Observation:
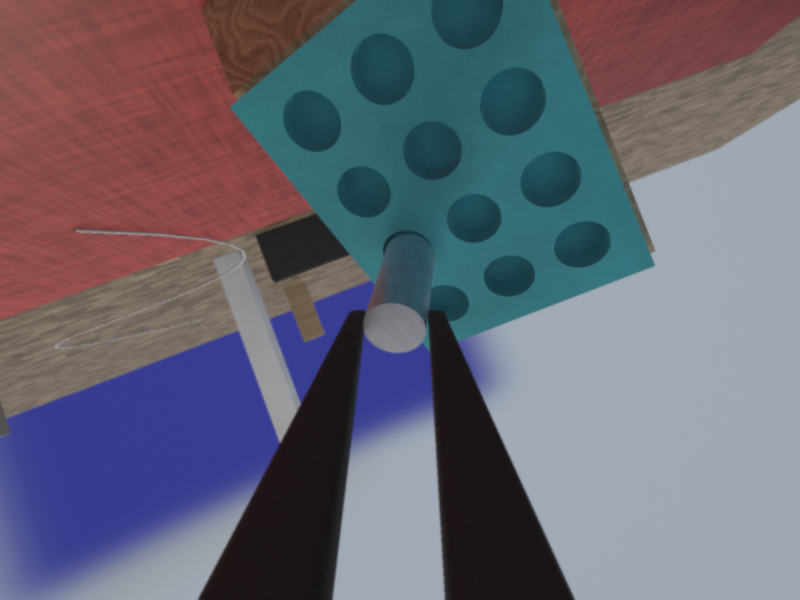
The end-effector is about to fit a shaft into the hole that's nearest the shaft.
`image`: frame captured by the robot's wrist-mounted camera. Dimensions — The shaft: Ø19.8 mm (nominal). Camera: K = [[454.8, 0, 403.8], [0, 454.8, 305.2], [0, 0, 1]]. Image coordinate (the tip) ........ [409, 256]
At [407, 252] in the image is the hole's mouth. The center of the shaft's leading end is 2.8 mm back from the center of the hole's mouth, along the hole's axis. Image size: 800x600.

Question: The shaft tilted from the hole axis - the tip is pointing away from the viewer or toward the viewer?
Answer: Away
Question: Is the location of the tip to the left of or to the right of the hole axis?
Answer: Right
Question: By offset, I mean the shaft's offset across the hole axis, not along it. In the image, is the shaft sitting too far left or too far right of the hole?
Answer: Right
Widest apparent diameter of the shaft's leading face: 50 px
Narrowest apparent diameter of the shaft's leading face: 43 px
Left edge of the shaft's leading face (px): [385, 251]
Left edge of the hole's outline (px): [383, 247]
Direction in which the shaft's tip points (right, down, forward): [0.12, -0.58, 0.80]
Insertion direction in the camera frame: [0.12, -0.62, 0.77]
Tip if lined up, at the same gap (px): [407, 256]
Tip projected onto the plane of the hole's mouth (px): [410, 253]
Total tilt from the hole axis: 3°
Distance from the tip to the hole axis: 0.11 cm
